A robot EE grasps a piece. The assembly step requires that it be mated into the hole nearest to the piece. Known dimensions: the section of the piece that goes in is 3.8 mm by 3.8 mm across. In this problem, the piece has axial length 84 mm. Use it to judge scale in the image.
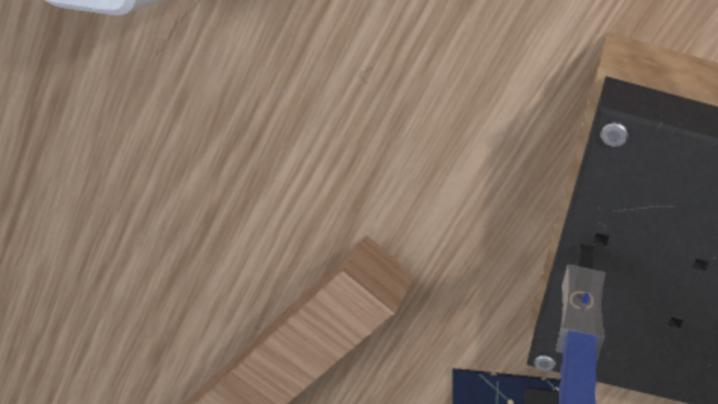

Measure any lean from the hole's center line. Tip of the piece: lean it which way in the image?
Right
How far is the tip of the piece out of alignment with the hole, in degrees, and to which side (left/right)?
4 degrees, left
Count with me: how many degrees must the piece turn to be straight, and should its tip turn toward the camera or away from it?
7 degrees, toward the camera.
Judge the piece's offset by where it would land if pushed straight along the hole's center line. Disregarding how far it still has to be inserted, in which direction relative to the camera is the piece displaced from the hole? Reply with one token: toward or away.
away
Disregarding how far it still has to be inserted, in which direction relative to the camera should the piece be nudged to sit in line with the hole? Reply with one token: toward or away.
toward
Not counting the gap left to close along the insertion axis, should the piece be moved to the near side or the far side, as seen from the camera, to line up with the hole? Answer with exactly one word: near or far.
near
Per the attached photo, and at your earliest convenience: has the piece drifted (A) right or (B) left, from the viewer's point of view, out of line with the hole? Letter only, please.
B
